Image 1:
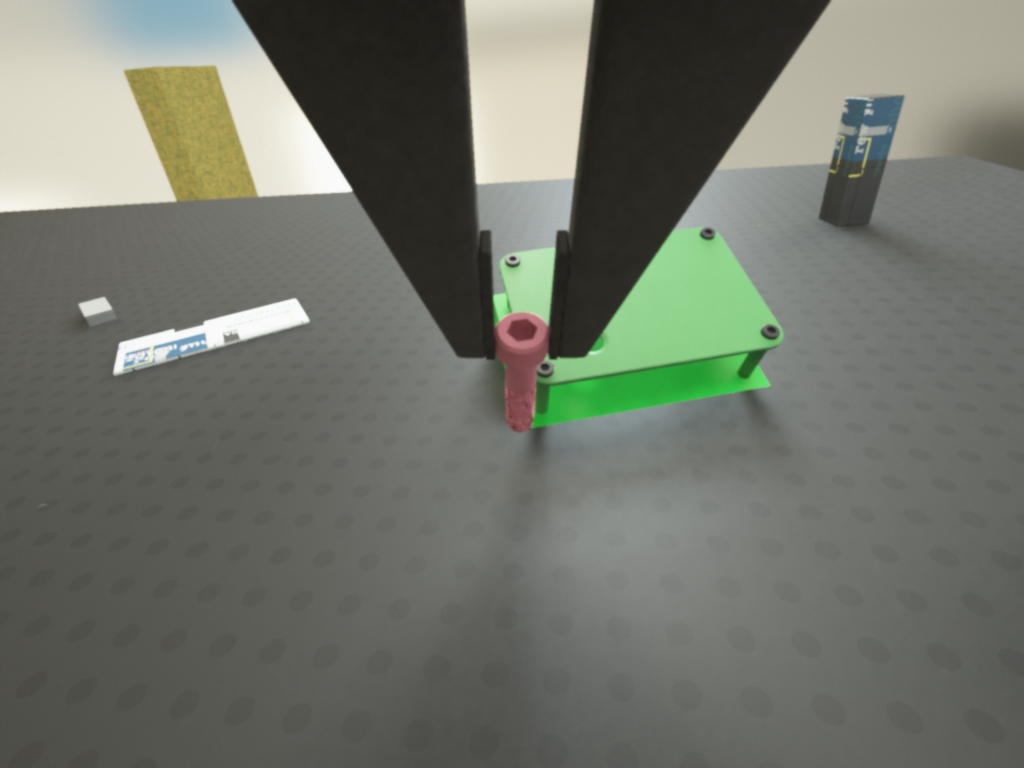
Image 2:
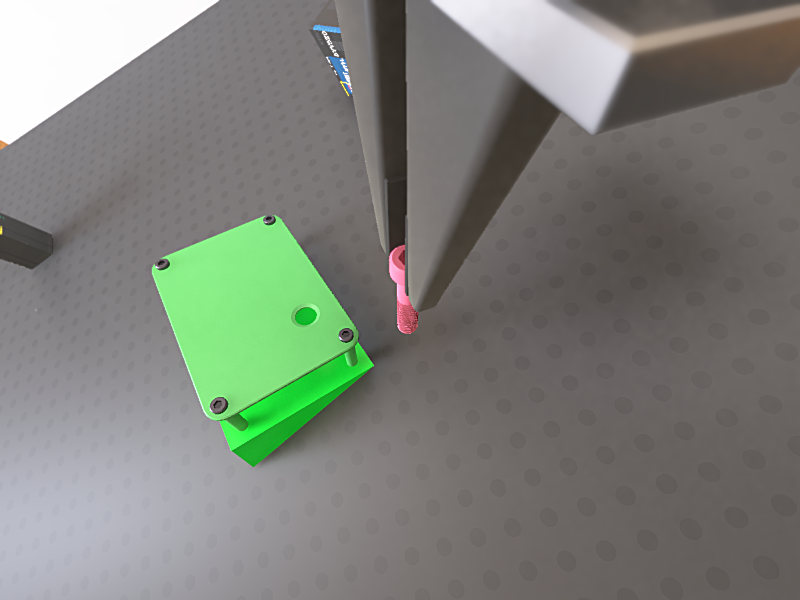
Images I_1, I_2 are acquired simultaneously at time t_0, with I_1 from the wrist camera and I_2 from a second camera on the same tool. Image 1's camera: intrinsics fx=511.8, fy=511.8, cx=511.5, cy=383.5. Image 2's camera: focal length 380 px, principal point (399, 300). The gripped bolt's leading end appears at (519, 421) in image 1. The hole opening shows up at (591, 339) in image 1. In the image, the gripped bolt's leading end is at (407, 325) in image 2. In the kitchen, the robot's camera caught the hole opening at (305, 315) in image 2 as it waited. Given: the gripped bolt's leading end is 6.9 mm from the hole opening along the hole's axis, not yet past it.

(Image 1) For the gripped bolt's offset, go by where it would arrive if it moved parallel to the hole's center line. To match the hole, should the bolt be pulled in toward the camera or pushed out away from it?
Pushed out

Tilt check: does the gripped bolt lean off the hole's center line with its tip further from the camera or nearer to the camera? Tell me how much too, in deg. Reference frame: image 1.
0°

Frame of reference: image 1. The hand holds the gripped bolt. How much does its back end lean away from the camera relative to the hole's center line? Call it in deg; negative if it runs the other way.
0
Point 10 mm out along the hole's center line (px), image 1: (594, 320)
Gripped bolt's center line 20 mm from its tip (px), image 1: (520, 381)
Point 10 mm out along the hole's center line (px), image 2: (300, 301)
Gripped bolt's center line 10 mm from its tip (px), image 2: (407, 311)
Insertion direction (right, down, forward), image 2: [0.00, 0.57, 0.82]
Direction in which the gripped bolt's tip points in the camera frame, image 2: [0.00, 0.57, 0.82]
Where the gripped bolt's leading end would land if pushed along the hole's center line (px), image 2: (407, 334)
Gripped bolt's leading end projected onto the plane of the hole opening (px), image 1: (519, 432)
